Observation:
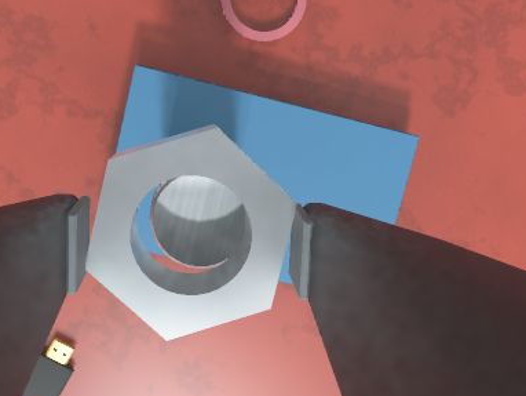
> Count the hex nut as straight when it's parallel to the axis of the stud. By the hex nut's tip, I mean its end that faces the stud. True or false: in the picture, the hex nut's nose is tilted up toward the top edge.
False
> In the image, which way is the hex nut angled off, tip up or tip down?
Tip down
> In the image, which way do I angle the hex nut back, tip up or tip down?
Tip up
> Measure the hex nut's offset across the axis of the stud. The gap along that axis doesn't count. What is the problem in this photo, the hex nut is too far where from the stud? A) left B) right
A
